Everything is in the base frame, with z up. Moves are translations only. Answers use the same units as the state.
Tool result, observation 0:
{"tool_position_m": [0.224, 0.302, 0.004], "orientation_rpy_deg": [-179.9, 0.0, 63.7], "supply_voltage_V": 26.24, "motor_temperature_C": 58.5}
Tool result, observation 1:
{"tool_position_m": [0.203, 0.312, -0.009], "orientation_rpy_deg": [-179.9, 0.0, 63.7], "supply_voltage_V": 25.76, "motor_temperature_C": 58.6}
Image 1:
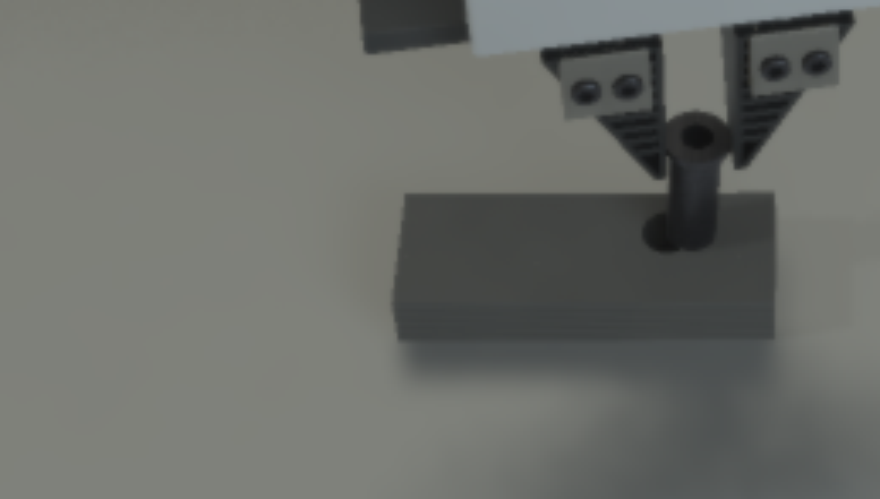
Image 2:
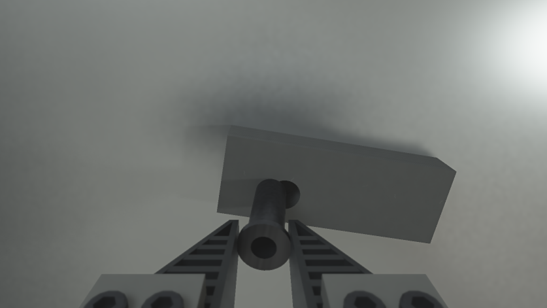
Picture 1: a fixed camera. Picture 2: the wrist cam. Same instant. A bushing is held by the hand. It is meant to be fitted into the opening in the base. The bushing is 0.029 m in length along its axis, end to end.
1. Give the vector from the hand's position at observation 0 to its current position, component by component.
[-0.021, 0.010, -0.013]
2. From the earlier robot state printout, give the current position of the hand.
[0.203, 0.312, -0.009]
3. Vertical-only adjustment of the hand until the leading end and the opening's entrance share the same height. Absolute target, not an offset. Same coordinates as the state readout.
[0.203, 0.312, -0.010]
